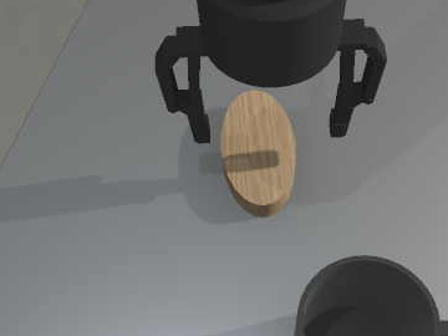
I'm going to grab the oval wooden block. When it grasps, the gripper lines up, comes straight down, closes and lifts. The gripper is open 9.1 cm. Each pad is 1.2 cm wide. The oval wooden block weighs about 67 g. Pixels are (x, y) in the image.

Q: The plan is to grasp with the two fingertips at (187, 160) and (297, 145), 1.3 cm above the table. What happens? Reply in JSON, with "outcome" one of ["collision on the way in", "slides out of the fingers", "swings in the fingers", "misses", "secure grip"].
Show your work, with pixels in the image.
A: Way in: clear.
The fingers overlap it by 0.9 cm from their tips.
Width at the pads: 5.9 cm
Once gripped, the pads press on it head-on.
Weight: about 67 g
Center of mass: (258, 152), 0.0 cm horizontally from the middle of where it's gripped
The pads can hold that.
Answer: {"outcome": "secure grip"}
